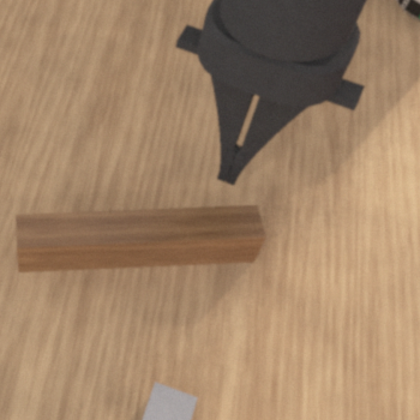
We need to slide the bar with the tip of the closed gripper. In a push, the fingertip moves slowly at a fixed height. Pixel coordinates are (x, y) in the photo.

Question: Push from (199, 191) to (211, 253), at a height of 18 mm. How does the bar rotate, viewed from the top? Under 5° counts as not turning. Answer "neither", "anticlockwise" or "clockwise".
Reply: clockwise
